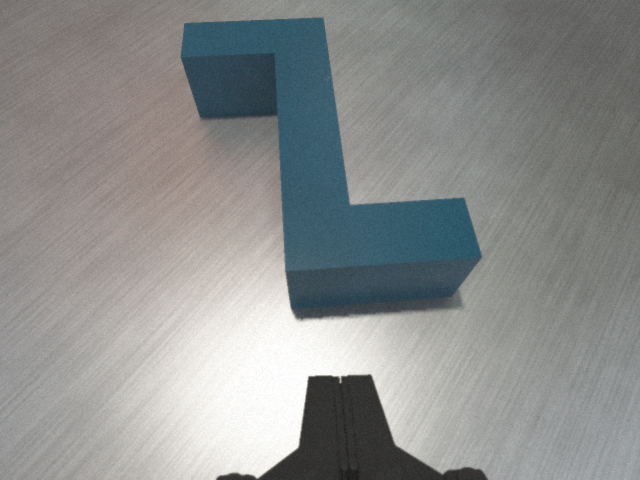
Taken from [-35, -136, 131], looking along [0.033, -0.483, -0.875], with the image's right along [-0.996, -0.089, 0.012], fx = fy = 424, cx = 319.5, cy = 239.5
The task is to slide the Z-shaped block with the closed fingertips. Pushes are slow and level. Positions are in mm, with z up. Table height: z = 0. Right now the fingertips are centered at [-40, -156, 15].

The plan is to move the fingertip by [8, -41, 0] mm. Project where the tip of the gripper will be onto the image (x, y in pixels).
[323, 250]

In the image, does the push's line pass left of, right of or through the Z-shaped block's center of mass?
Through it

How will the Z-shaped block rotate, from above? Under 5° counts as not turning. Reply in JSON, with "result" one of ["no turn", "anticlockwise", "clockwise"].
{"result": "no turn"}

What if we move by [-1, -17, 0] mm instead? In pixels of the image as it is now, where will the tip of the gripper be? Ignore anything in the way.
[347, 326]

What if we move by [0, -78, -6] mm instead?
[352, 171]

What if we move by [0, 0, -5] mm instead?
[338, 393]
